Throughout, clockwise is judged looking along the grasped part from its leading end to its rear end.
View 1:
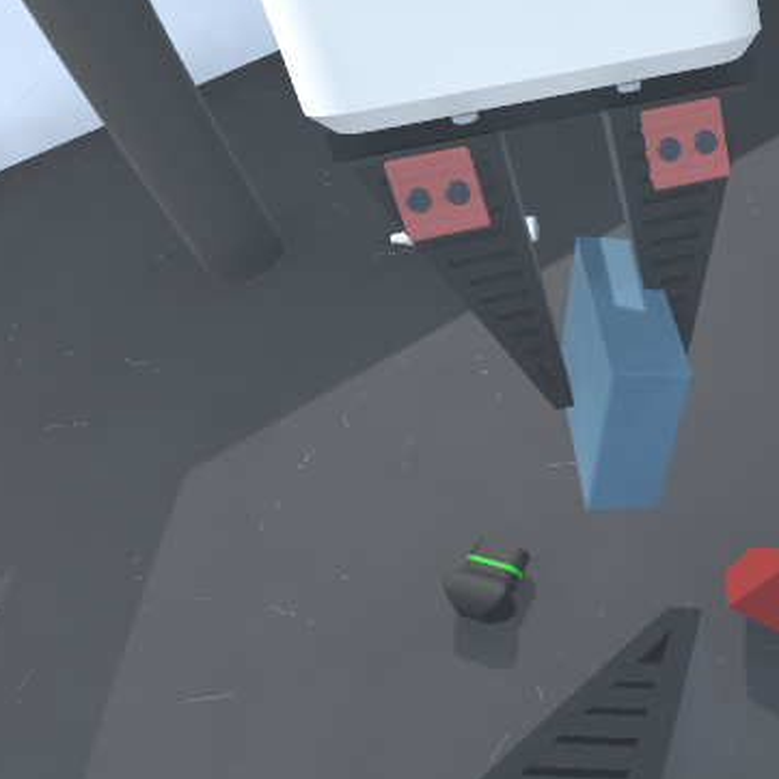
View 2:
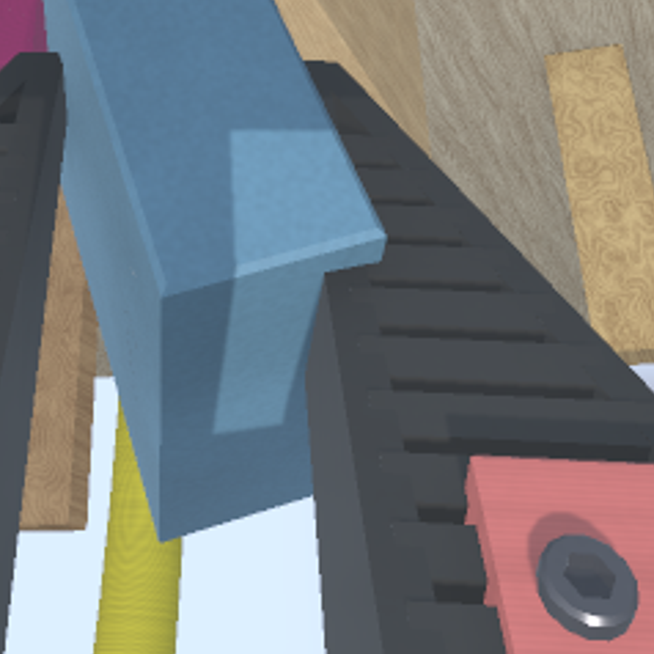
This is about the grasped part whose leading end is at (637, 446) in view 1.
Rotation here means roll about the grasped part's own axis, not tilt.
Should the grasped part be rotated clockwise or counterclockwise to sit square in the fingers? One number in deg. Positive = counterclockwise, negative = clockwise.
18
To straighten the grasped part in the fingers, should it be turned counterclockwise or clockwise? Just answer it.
counterclockwise
